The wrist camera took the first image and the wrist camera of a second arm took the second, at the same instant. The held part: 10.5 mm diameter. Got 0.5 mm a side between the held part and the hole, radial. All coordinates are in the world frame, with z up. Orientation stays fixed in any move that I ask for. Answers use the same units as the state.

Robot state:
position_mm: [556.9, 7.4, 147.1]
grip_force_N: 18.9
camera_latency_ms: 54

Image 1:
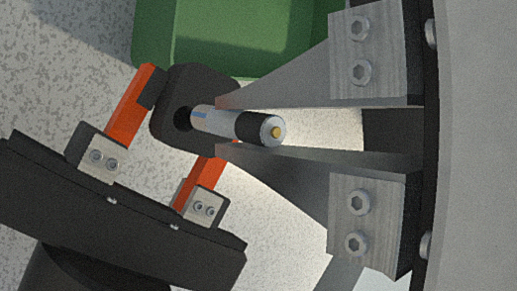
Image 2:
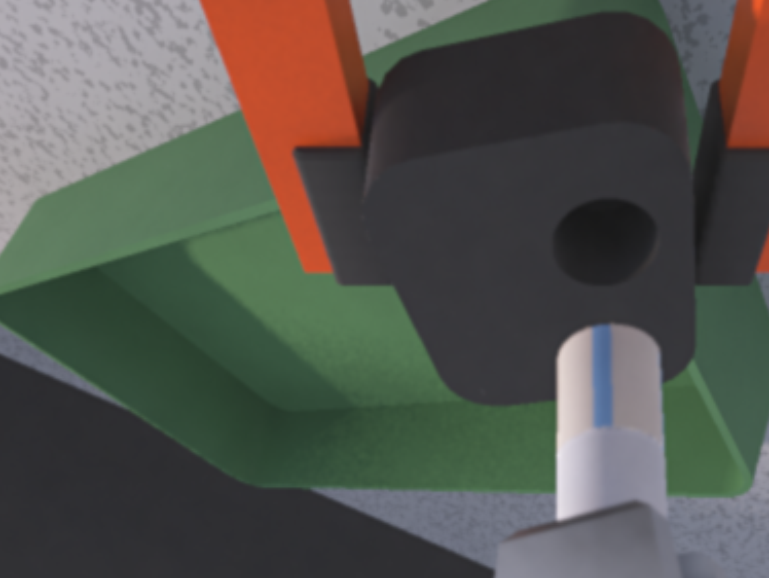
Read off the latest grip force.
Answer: 18.9 N
